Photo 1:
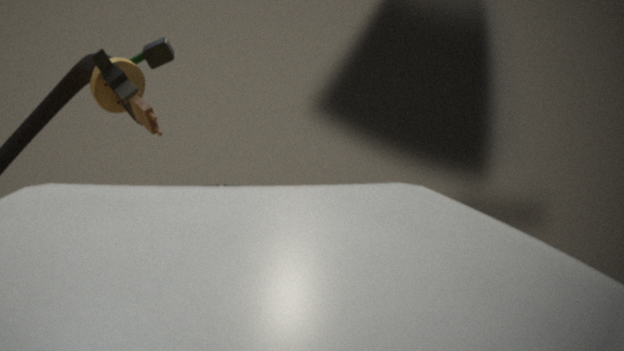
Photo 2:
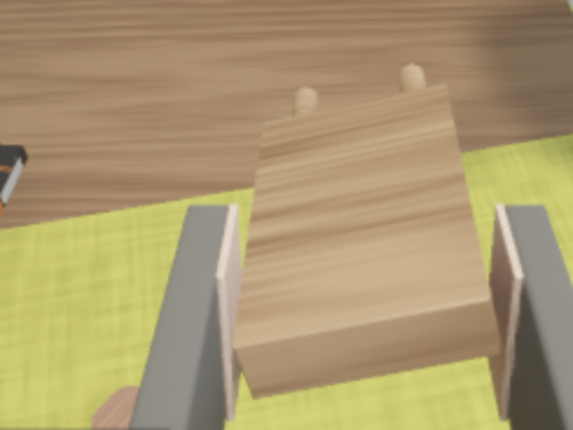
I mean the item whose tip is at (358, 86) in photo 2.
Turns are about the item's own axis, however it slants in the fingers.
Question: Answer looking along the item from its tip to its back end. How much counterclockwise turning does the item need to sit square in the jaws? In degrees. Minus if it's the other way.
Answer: +14
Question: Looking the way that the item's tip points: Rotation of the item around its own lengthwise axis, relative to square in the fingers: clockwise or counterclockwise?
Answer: Counterclockwise
